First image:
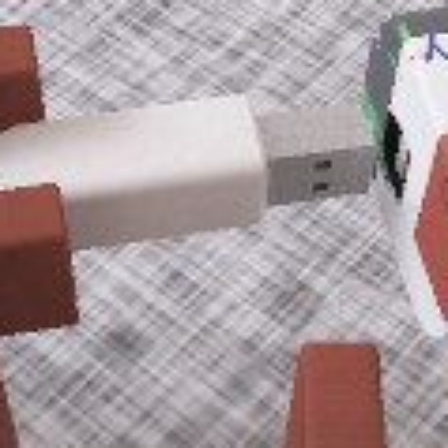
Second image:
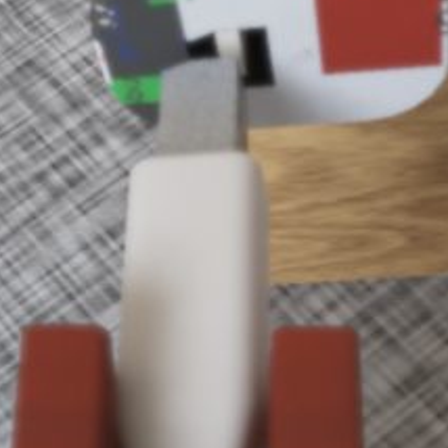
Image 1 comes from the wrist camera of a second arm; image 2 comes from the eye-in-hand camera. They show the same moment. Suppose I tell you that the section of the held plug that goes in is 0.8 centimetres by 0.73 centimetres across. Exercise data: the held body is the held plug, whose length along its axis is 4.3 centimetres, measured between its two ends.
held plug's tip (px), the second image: (205, 85)
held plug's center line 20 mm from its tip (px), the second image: (198, 260)
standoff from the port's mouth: 2.6 mm
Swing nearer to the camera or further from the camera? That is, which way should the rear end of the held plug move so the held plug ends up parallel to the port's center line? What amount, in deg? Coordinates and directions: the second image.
0 deg
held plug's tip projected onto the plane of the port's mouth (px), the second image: (205, 65)
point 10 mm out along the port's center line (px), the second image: (229, 142)
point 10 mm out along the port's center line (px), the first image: (303, 168)
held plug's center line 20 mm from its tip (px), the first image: (182, 169)
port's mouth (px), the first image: (395, 154)
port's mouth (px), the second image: (230, 60)
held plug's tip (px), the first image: (365, 143)
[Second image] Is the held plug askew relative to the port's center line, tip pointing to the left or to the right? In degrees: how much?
0 deg
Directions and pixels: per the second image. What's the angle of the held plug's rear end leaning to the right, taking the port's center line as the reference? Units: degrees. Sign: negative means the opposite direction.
0
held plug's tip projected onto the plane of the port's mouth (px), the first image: (388, 140)
